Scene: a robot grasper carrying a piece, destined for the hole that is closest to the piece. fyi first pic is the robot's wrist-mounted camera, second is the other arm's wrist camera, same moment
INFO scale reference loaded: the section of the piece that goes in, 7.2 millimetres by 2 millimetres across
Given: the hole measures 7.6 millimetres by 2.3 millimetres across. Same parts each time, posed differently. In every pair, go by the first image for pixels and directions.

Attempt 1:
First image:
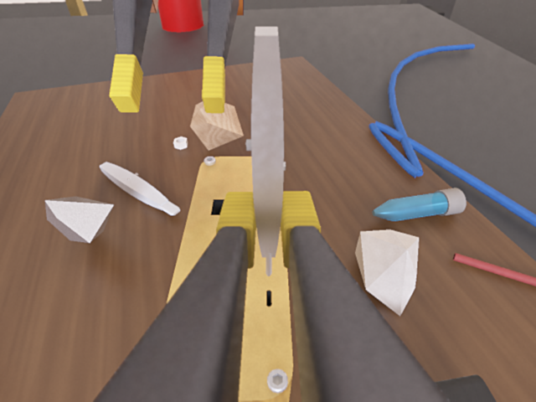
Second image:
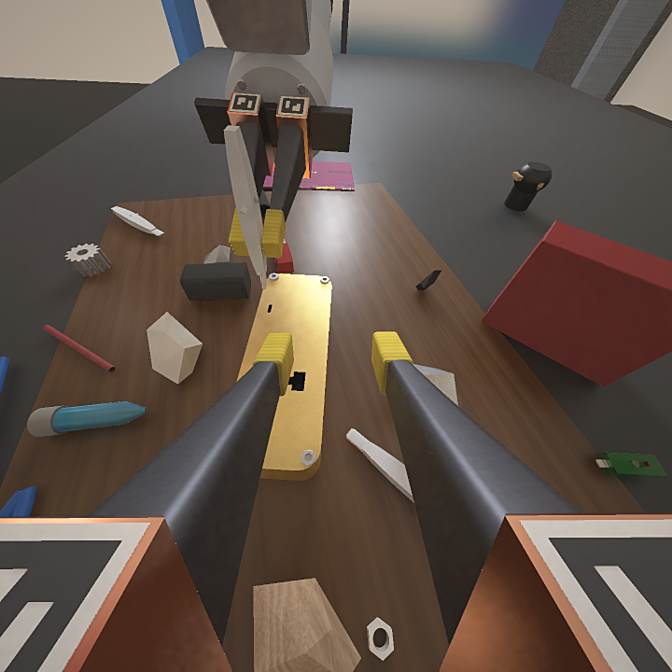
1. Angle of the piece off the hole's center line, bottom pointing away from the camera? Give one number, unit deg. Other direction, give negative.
0
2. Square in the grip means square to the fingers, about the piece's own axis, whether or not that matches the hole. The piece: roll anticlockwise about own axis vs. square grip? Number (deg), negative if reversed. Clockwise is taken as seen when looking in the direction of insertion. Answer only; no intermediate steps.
0
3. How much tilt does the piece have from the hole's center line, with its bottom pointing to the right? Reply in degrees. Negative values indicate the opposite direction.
0
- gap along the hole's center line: 20 mm

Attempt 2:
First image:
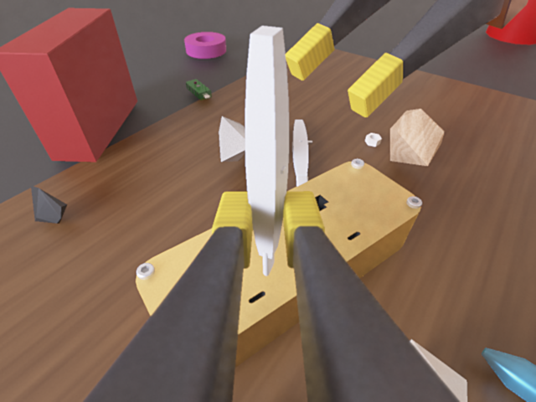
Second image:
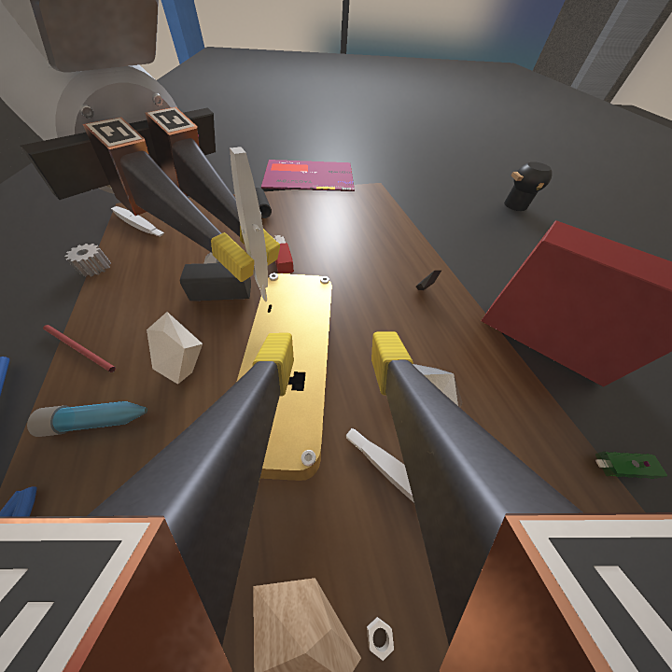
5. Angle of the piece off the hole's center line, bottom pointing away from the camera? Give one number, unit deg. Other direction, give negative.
-2
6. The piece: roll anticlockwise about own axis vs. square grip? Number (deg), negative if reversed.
-22
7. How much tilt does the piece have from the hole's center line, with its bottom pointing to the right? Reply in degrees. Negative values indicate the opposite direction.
+1
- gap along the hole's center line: 14 mm

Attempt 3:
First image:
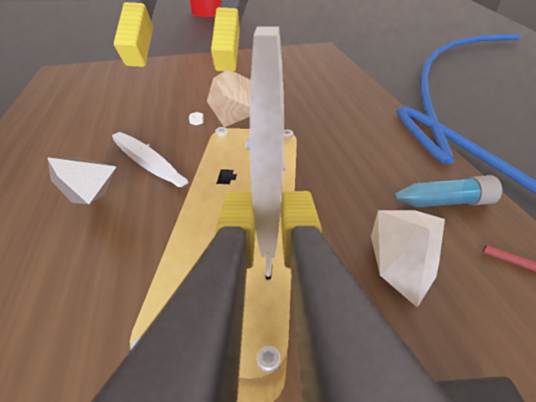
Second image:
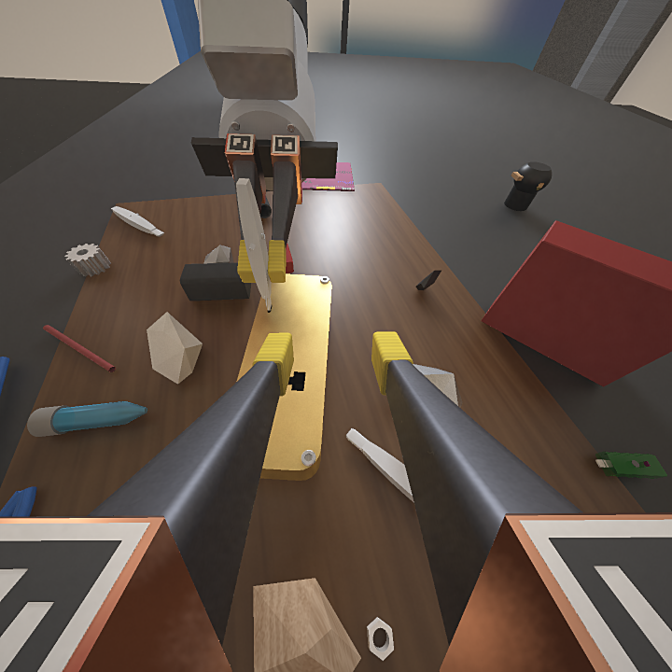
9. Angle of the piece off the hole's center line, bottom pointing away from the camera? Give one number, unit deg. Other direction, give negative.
0
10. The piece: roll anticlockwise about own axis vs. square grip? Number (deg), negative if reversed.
-5
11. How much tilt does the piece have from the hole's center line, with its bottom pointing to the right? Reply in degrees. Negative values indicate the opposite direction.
0
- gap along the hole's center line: 1 mm

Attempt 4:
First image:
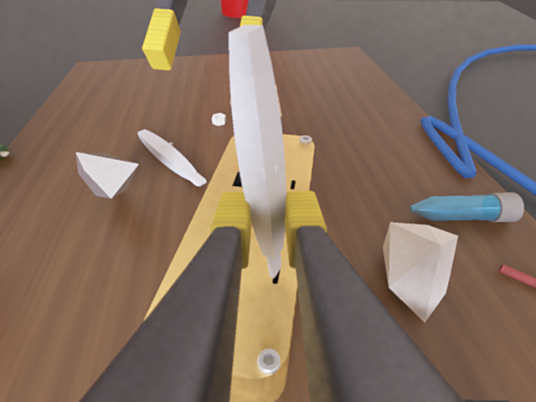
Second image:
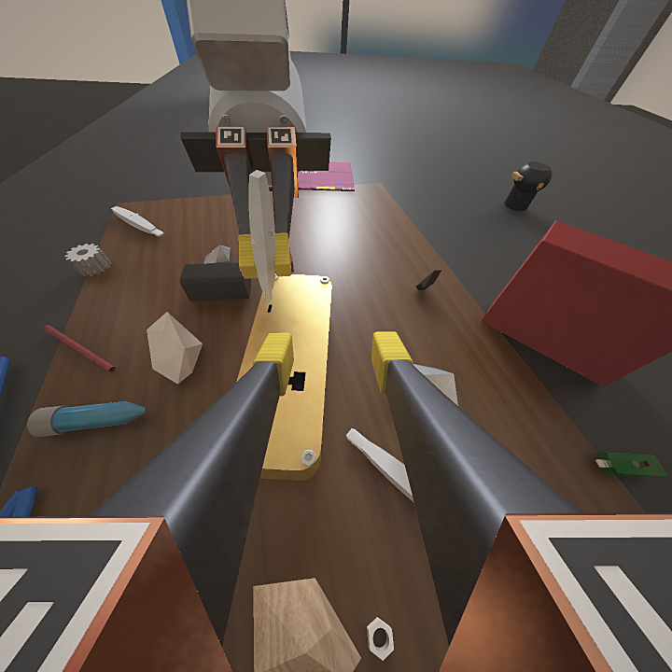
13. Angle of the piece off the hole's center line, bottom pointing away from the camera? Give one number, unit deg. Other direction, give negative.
-2
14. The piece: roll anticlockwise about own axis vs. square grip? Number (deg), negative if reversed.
-30
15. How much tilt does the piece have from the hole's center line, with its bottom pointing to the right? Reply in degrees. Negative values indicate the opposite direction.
+5
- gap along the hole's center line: 5 mm

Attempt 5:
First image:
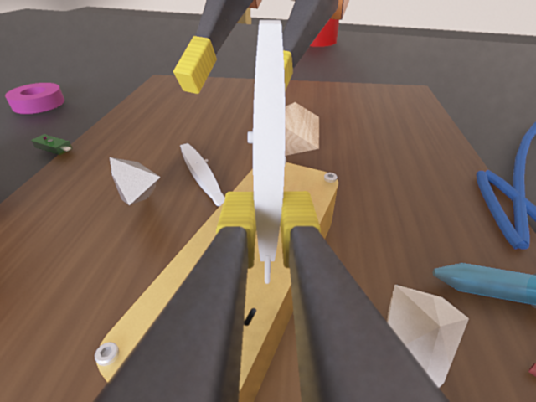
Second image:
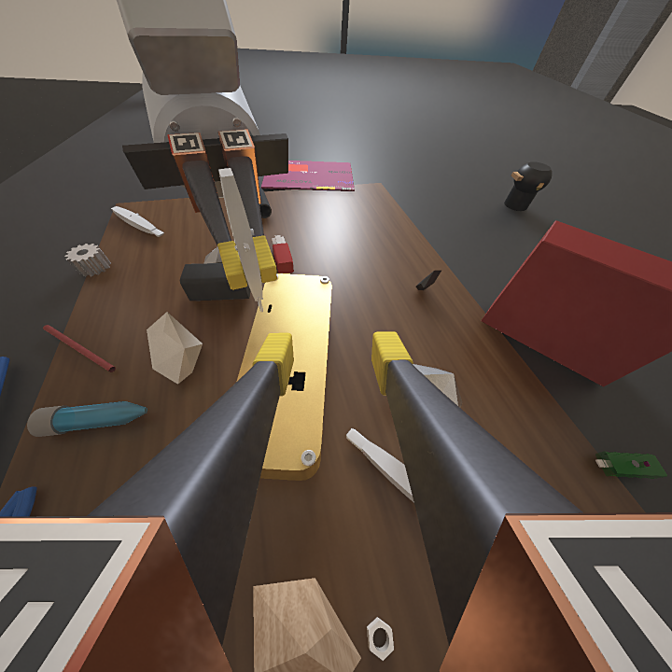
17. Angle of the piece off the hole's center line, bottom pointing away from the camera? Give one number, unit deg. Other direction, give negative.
-4
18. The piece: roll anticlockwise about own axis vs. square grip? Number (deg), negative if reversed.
0
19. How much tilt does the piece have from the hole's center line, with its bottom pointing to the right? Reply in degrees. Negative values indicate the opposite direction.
-1
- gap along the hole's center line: 11 mm
